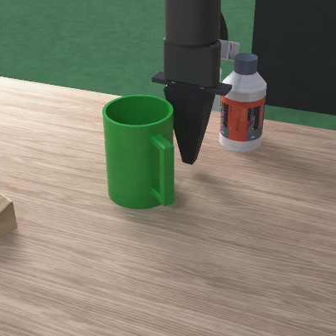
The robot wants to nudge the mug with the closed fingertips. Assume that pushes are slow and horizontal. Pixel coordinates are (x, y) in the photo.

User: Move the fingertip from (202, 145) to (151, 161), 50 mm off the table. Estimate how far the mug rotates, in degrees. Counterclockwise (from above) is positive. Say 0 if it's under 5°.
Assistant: -25
